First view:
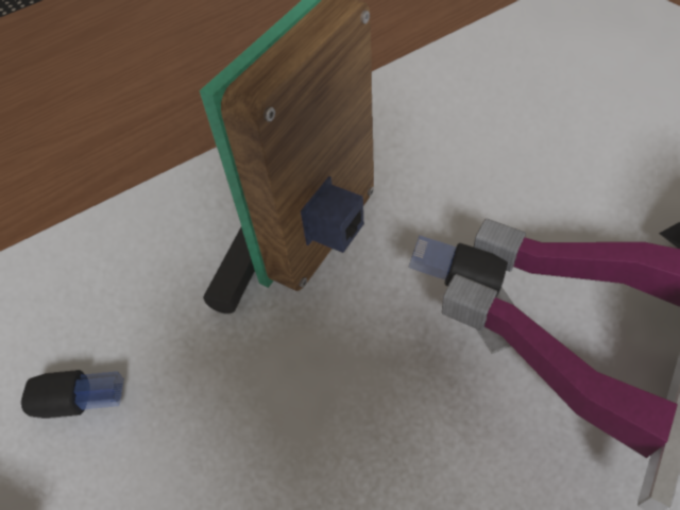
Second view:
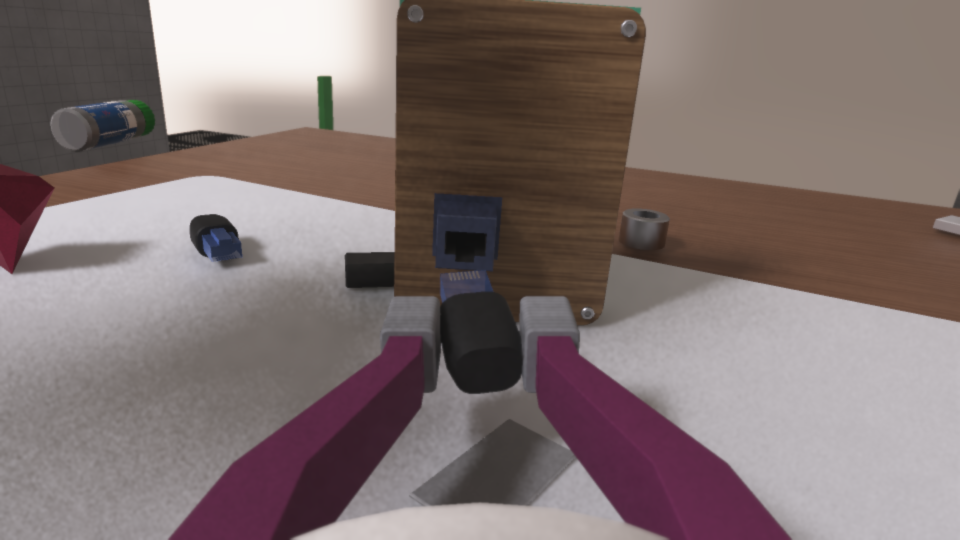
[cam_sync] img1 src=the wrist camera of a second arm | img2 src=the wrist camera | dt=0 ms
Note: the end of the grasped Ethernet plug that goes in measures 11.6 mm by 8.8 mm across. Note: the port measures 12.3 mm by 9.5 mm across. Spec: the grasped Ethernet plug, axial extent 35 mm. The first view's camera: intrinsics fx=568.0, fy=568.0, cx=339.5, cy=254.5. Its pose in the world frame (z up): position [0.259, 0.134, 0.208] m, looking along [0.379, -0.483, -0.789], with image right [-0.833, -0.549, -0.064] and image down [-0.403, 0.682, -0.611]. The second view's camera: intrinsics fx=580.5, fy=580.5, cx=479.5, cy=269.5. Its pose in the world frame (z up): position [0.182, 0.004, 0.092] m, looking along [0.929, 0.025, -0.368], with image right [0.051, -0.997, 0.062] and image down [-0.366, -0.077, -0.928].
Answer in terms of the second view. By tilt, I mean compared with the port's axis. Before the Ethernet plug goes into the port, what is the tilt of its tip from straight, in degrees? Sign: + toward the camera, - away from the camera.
+8.9°
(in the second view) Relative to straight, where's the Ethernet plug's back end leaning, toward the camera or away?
It's leaning away from the camera.
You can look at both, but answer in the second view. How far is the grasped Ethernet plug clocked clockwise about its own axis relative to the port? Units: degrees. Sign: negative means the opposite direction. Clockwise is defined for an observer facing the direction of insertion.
-3.6
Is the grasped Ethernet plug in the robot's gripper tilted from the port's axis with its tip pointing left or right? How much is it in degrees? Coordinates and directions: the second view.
left, 11.2 degrees
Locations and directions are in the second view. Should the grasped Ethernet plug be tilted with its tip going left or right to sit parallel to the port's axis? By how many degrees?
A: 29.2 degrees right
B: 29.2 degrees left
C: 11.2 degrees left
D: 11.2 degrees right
D
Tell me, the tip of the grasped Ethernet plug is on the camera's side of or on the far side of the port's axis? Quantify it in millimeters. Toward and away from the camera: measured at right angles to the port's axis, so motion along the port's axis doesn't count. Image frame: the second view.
far side, 1.2 mm
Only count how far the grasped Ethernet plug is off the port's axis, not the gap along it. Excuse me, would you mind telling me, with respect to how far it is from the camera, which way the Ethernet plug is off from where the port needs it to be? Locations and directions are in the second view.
Too far from the camera
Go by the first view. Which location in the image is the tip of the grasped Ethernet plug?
[413, 251]
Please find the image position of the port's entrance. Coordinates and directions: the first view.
[353, 225]
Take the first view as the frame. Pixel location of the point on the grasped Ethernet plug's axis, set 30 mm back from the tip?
[489, 276]
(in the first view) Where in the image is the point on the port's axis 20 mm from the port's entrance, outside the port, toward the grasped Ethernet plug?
[398, 243]
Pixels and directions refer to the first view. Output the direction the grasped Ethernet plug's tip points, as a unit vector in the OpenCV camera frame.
[-0.94, -0.32, 0.12]
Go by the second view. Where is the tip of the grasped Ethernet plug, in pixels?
[462, 282]
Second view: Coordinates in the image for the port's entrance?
[465, 243]
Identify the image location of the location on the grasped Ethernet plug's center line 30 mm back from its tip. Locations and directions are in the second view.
[484, 357]
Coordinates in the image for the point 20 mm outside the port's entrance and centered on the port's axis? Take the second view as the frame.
[463, 268]
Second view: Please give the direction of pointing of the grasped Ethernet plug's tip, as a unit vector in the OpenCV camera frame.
[-0.18, -0.51, 0.84]
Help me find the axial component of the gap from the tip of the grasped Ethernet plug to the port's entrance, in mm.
26.7 mm
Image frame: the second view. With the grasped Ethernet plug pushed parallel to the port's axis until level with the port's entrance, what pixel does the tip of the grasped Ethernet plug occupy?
[465, 247]
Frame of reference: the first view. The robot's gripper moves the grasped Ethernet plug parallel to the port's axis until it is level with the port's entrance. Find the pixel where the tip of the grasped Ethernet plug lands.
[353, 227]
